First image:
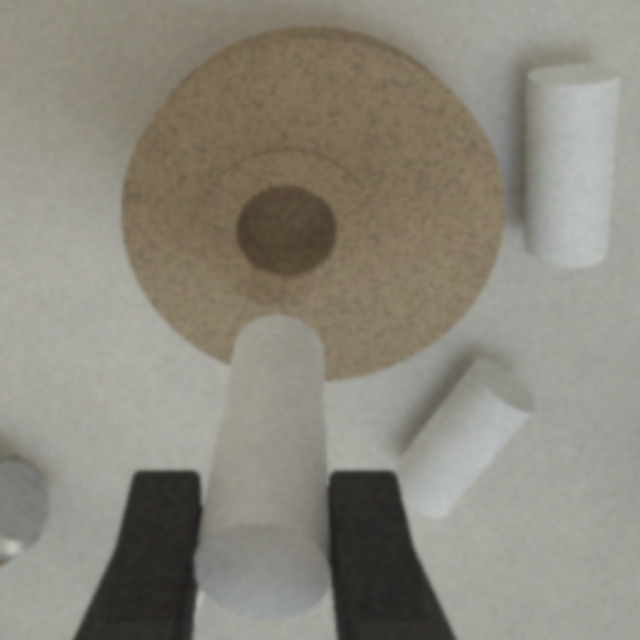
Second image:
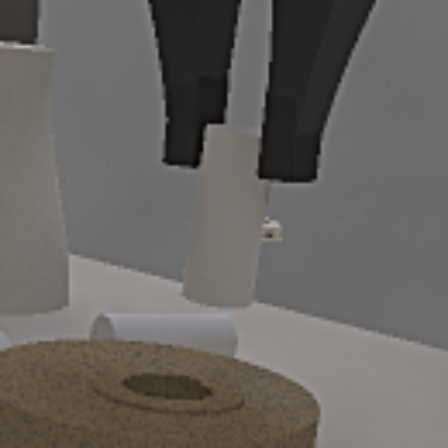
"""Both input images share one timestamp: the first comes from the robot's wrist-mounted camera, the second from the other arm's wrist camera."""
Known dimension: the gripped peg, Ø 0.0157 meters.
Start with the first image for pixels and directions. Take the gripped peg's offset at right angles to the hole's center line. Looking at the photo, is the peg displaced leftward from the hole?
Yes

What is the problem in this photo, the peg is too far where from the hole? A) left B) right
A

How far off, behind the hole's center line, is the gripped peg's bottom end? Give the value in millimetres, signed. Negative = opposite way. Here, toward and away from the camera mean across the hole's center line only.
13.7

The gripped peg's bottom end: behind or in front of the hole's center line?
Behind

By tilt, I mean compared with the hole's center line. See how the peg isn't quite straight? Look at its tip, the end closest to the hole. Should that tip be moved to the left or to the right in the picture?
Left

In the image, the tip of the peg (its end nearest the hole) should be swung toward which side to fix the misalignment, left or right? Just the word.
left
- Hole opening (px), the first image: x=286, y=233
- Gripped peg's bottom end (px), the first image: x=278, y=352
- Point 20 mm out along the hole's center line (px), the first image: x=286, y=292
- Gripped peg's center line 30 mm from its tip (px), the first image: x=266, y=510
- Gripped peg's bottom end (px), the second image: x=216, y=298
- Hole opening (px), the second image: x=167, y=385
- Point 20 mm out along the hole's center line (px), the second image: x=178, y=296
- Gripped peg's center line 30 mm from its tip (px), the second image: x=237, y=165
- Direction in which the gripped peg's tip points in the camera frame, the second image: [-0.13, 0.95, 0.28]
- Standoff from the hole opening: 18.2 mm
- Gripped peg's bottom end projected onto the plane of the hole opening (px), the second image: x=206, y=377
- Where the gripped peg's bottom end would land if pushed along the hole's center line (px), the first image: x=280, y=292

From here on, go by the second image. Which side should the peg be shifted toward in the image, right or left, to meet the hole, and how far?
Left, 8.4 mm
